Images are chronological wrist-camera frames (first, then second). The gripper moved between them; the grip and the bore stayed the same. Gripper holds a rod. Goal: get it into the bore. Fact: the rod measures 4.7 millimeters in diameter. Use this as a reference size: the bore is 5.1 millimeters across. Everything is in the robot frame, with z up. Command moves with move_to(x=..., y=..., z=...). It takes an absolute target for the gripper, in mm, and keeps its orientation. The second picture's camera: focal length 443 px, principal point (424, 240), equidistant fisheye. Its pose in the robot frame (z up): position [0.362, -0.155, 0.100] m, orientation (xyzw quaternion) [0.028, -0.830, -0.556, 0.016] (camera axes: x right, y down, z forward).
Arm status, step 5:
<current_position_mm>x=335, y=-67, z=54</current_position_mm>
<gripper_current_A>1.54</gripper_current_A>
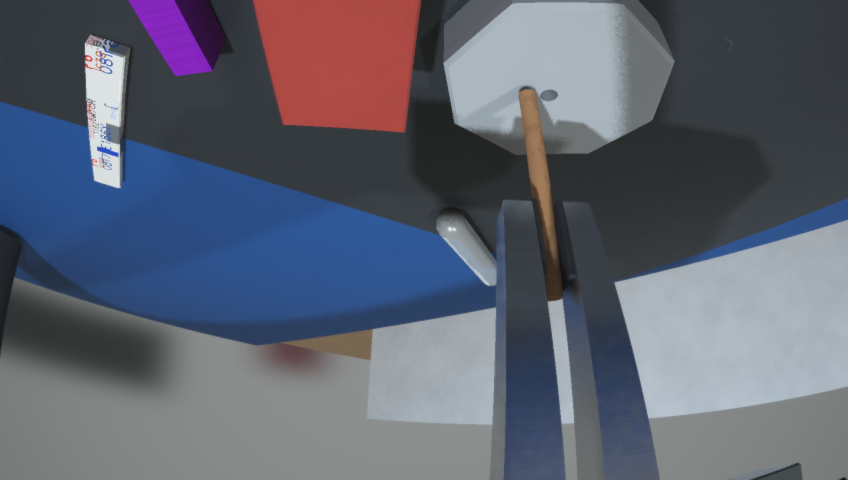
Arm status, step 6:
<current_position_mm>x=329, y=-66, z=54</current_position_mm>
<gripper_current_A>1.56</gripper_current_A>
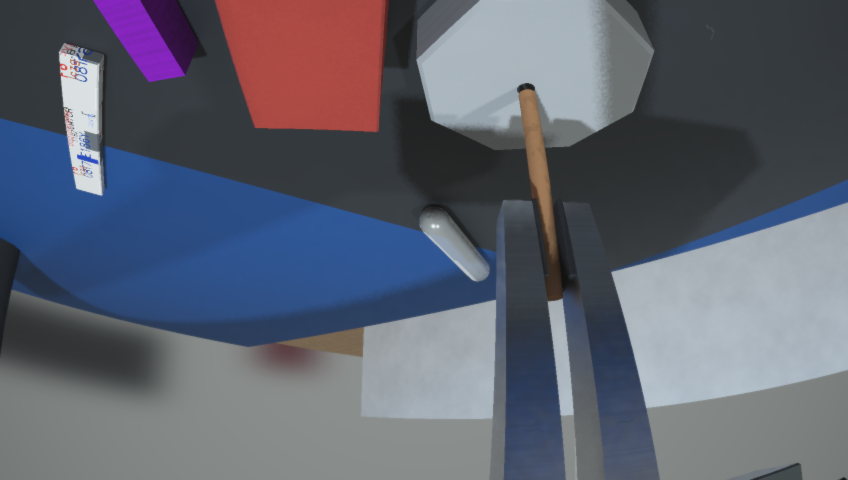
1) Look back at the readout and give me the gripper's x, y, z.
x=329, y=-66, z=54
